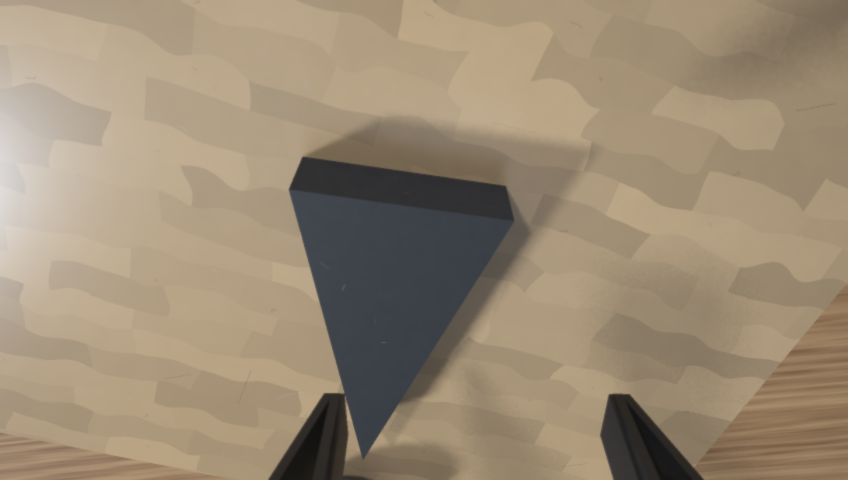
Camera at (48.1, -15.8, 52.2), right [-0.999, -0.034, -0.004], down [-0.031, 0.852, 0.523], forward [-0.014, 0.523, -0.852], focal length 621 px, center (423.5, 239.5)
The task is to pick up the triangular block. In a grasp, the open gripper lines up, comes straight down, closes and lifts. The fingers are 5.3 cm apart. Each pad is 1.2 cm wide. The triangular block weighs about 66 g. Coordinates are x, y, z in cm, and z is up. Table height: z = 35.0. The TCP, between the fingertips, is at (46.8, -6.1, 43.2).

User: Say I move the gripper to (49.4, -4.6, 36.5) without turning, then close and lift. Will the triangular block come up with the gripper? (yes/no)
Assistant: no

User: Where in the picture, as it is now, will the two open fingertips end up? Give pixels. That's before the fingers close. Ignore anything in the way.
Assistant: (285, 281) and (456, 281)

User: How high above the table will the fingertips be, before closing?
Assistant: 1.5 cm

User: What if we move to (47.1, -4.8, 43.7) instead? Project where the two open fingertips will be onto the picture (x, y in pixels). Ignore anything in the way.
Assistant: (330, 474) and (583, 474)

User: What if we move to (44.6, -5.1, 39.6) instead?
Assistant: (446, 338) and (647, 338)
